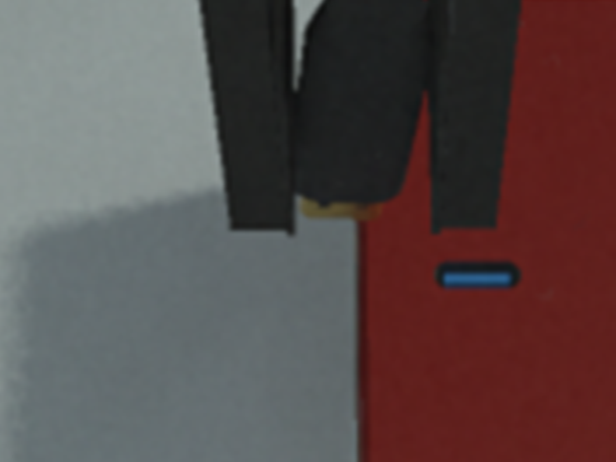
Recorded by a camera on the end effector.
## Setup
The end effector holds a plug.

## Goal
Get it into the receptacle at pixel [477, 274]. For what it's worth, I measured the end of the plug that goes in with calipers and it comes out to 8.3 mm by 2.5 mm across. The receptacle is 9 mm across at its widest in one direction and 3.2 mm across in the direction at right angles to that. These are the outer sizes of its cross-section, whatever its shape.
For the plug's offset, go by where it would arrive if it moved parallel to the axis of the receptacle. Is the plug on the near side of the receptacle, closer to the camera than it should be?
No
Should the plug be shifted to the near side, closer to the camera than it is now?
Yes
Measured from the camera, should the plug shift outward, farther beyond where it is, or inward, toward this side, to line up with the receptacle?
Inward
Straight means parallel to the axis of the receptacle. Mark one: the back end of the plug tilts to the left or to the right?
right
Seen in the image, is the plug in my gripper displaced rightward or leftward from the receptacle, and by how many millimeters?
Leftward, 14.4 mm
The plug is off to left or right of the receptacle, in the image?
Left
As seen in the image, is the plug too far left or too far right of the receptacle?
Too far left
